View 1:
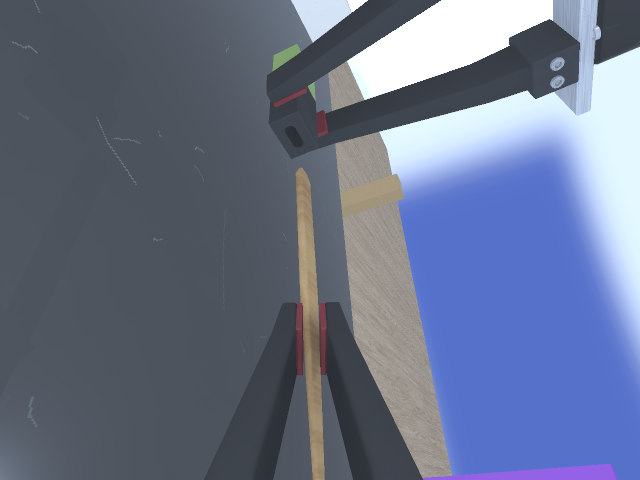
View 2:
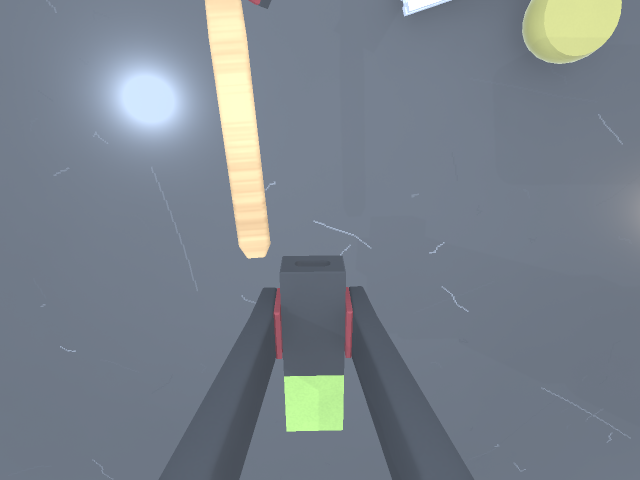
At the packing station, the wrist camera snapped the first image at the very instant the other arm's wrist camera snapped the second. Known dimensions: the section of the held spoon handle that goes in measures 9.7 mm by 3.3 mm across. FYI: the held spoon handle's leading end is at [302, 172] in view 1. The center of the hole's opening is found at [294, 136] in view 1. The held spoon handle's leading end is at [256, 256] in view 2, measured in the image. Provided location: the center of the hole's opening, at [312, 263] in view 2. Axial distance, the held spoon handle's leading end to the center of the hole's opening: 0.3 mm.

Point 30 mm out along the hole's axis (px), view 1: [294, 187]
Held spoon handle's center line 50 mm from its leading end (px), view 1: [307, 268]
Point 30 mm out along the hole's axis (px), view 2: [311, 162]
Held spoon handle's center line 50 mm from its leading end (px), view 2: [233, 83]
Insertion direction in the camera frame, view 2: [0.01, 0.94, 0.35]
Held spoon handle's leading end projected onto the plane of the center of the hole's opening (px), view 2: [256, 257]
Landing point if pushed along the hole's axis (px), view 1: [302, 171]
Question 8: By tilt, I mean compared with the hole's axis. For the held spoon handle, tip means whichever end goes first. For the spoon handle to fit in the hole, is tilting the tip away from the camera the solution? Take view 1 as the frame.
Yes
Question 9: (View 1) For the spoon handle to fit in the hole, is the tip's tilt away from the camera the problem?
No
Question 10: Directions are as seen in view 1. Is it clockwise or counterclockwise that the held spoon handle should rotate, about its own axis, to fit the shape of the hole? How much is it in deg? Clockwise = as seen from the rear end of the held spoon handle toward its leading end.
Clockwise, 1 degree
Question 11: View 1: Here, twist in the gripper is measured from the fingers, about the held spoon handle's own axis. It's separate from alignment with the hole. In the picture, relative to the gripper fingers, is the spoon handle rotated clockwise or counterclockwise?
It's rotated counterclockwise.
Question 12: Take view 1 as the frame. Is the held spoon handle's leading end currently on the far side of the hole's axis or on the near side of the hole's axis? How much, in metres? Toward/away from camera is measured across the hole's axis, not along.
Far side, 0.018 m
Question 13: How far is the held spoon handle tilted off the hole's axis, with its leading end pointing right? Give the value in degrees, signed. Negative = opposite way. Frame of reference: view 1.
-1
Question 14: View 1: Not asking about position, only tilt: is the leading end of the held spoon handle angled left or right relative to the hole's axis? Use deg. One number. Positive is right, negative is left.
-1
